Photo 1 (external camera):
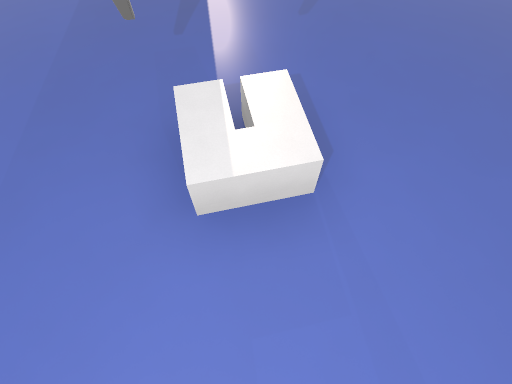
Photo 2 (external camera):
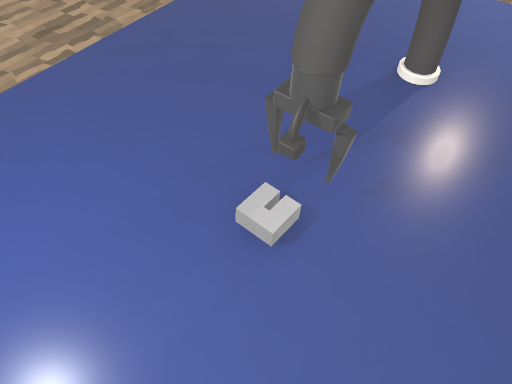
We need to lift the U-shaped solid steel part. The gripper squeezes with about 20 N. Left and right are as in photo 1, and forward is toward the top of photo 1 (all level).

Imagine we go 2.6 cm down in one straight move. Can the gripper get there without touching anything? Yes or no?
Yes
